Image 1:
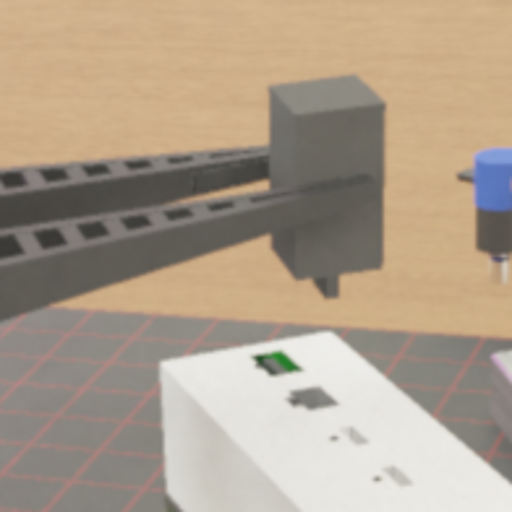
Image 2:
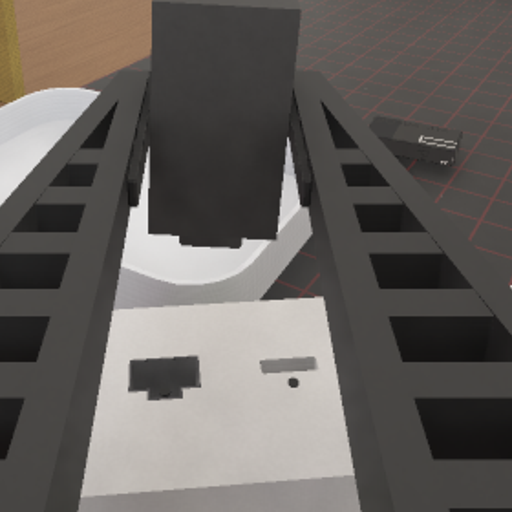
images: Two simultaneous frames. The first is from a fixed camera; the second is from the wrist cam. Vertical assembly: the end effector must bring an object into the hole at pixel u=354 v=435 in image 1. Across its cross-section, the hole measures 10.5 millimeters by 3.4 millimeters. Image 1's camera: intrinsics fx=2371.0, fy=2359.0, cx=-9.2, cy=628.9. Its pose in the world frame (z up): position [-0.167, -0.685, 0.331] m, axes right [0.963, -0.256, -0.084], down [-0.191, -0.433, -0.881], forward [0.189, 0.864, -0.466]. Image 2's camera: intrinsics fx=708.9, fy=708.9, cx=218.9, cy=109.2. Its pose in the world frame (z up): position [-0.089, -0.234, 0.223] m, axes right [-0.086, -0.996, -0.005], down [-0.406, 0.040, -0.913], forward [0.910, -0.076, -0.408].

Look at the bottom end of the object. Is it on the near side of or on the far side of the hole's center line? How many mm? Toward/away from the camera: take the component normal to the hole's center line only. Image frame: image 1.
far side, 13 mm
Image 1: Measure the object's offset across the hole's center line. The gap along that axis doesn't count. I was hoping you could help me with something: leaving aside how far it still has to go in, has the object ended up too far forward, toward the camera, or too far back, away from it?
back
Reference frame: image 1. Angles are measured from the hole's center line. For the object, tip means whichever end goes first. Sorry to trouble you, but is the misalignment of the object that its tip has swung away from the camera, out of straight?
Yes
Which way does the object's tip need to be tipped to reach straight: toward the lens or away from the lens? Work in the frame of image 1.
Toward the lens, by 3°.
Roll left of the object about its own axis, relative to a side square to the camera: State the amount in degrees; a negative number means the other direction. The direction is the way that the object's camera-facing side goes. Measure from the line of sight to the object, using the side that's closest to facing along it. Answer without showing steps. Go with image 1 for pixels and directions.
-17
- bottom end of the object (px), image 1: (325, 290)
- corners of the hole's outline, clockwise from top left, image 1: (337, 428), (352, 425), (371, 443), (356, 446)
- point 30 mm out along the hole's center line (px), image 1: (352, 301)
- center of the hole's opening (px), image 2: (289, 364)
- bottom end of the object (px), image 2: (210, 242)
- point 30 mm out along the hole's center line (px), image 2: (295, 226)
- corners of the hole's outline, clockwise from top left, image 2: (259, 360), (315, 356), (319, 369), (261, 373)
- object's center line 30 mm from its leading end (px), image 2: (221, 72)
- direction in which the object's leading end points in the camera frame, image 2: [-0.06, 0.91, 0.41]
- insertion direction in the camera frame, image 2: [0.01, 0.91, 0.41]
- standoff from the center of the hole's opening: 28 mm
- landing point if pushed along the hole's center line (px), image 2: (212, 371)
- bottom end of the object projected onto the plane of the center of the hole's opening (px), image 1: (327, 412)
